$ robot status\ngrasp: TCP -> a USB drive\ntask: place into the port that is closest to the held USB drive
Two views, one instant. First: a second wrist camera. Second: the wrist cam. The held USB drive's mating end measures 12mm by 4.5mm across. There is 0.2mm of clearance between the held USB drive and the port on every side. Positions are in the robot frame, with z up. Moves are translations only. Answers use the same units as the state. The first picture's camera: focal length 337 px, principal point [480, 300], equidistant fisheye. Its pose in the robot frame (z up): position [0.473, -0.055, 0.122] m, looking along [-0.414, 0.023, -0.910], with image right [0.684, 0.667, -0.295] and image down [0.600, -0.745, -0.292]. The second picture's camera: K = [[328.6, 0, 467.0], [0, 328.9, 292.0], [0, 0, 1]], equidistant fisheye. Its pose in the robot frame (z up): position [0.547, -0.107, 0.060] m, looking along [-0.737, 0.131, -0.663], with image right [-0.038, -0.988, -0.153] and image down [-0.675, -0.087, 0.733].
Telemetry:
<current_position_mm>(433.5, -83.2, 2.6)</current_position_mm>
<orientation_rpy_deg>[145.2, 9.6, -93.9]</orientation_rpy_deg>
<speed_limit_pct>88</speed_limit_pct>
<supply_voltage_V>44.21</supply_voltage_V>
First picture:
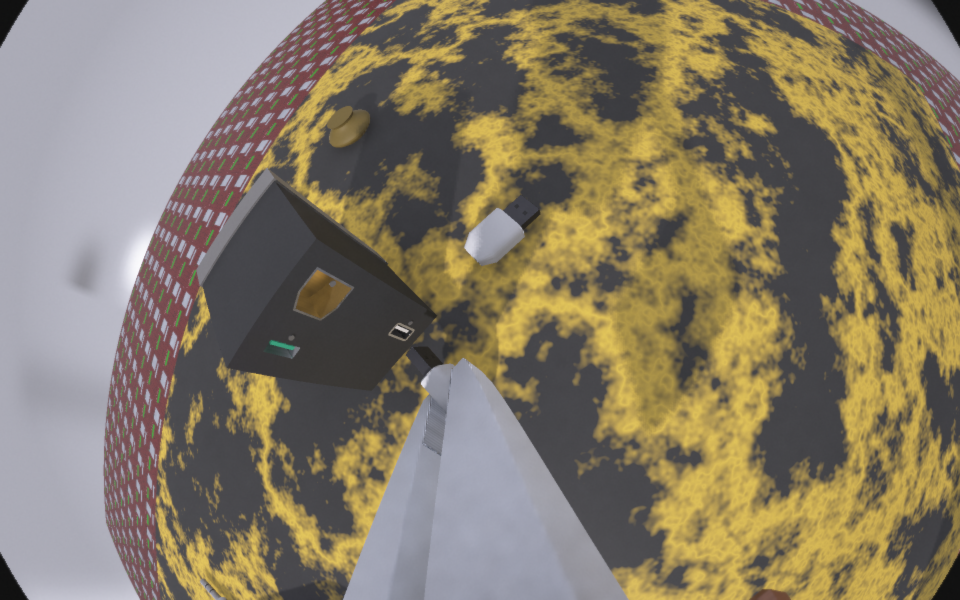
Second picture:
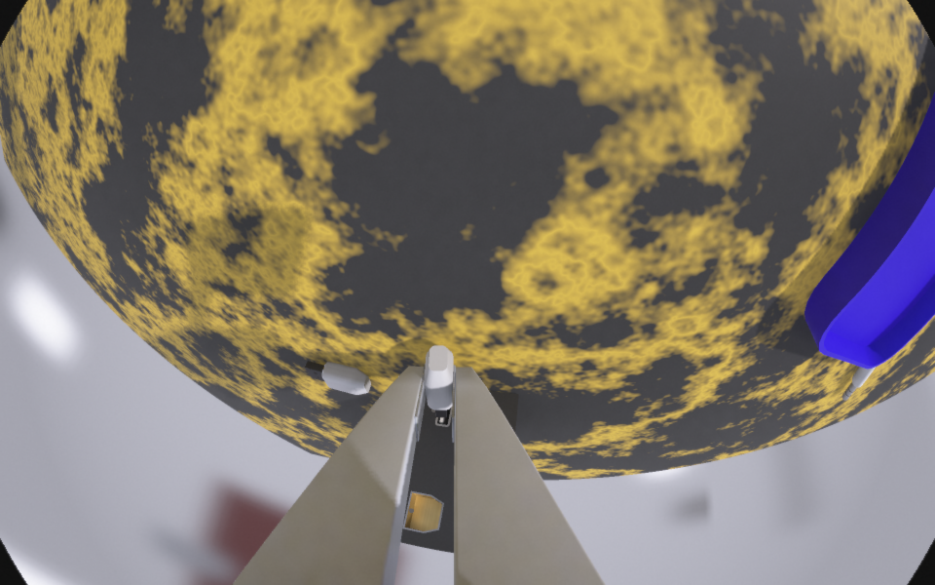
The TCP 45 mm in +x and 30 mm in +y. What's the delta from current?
(45.0, 30.0, 0.0)
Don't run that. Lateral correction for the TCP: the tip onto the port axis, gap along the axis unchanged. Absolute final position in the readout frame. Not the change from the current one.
(433.5, -83.1, 1.3)
